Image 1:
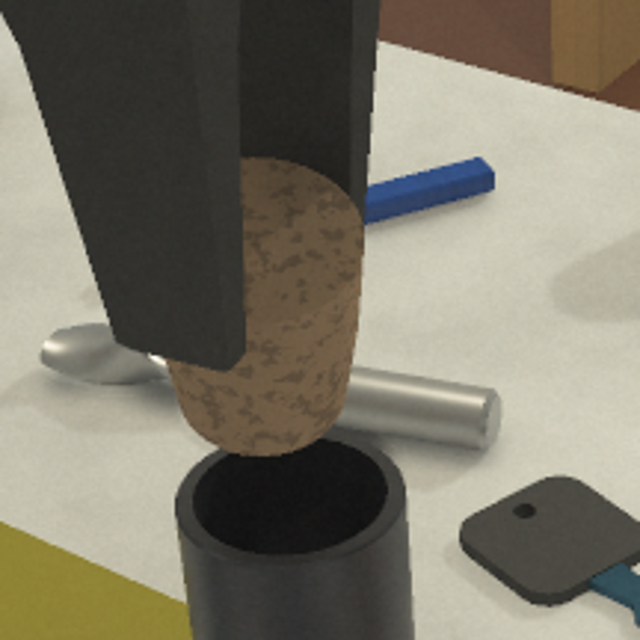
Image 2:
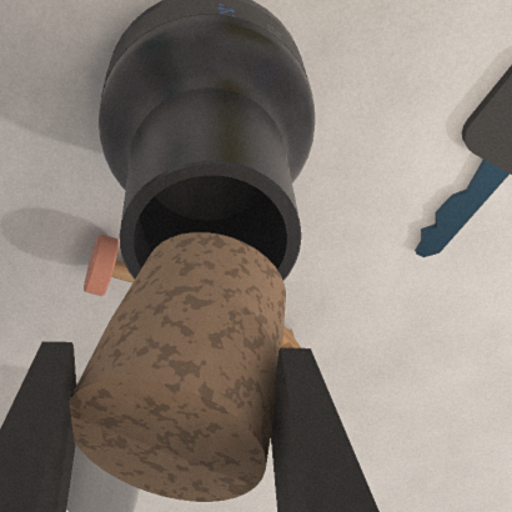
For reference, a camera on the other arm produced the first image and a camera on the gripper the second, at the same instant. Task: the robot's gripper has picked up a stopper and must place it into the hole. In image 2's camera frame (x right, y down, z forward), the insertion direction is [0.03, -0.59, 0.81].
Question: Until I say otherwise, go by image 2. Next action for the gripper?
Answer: Tilt the stopper's back end 14.7° right and 9.7° towards the camera, pivoting on its leading end. Shift the stopper 2.6 mm away from the camera. Then slide it straight in.
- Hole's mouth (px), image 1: (290,494)
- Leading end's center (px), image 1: (262,388)
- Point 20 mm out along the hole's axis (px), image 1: (277,362)
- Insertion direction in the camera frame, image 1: [0.01, 0.79, 0.62]
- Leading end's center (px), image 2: (214,286)
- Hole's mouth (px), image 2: (210,243)
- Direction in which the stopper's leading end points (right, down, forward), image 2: [0.27, -0.70, 0.66]
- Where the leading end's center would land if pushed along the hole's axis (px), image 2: (212,229)
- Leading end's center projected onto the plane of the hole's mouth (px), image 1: (272,488)
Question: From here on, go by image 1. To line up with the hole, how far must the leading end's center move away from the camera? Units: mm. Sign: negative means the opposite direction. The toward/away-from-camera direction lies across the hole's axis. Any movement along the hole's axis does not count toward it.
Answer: -1.6
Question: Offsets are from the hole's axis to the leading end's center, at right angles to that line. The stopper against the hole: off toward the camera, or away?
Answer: away
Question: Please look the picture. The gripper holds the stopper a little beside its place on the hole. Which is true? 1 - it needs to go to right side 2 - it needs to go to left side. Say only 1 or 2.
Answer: 1
